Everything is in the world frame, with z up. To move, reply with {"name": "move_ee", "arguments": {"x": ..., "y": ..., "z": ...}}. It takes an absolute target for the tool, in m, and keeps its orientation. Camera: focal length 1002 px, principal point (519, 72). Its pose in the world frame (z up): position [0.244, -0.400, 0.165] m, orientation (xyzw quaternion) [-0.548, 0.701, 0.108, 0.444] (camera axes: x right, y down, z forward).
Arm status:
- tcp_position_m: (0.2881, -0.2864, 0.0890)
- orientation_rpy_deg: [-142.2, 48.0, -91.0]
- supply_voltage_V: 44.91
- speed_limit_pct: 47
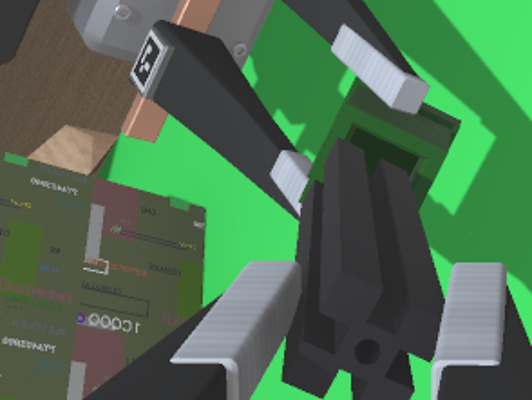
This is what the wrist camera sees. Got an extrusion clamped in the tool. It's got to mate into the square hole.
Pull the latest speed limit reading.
47%

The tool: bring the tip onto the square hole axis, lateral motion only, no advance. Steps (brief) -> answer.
Now at (0.2881, -0.2864, 0.0890)
Move by (-0.0002, -0.0017, -0.0022)
x: 0.2881 - 0.0002 = 0.2879
y: -0.2864 - 0.0017 = -0.2881
z: 0.0890 - 0.0022 = 0.0868
Answer: {"name": "move_ee", "arguments": {"x": 0.2879, "y": -0.2881, "z": 0.0868}}
